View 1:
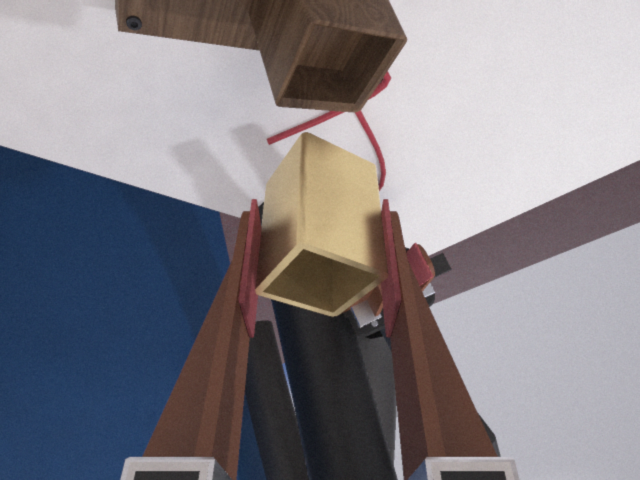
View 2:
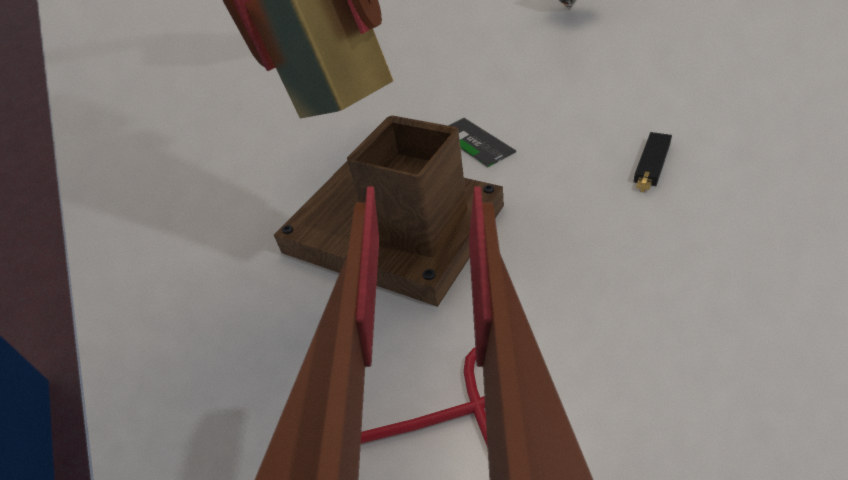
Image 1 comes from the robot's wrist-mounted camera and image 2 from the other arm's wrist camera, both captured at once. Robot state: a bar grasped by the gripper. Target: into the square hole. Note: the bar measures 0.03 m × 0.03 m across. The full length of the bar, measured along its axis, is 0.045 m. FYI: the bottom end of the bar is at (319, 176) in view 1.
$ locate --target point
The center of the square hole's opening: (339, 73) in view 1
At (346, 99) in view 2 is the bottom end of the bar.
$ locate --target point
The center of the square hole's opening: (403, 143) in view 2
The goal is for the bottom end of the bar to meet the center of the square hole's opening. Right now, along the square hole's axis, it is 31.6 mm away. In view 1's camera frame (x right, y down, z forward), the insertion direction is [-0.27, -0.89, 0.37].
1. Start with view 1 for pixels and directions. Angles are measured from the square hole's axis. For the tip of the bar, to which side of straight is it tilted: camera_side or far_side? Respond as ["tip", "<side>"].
["tip", "far_side"]
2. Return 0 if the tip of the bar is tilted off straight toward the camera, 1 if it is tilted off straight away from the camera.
1
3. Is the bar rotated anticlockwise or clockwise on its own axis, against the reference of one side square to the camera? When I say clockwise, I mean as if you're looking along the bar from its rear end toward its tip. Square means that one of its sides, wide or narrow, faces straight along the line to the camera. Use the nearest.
Clockwise
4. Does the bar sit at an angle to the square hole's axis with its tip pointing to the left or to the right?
Right
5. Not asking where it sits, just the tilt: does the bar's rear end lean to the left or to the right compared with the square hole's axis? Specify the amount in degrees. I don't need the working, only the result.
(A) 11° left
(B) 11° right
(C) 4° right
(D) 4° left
A
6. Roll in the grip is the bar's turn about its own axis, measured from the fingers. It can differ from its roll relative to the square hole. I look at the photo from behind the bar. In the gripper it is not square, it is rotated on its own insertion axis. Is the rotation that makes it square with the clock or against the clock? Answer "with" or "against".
against
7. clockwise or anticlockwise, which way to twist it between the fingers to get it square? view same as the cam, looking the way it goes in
anticlockwise
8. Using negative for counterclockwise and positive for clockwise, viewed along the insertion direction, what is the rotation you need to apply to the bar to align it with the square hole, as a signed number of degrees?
-9°
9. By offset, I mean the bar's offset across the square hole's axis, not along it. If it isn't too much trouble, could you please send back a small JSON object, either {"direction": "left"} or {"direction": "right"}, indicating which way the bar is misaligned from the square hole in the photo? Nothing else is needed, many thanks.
{"direction": "left"}
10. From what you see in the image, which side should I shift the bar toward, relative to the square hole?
The right
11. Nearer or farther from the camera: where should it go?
nearer
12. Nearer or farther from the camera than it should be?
farther
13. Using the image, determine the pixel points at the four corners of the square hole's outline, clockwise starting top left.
(316, 28), (398, 43), (356, 107), (283, 101)
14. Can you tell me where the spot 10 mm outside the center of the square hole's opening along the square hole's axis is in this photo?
(347, 94)
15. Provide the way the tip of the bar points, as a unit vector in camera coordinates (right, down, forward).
[0.00, -0.79, 0.62]
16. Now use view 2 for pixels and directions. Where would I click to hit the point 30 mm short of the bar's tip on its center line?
(313, 24)
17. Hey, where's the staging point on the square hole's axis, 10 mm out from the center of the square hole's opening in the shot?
(399, 124)
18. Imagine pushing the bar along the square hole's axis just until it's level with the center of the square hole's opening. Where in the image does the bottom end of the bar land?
(363, 164)
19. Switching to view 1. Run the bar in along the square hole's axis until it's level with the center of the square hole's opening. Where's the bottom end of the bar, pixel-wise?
(297, 108)
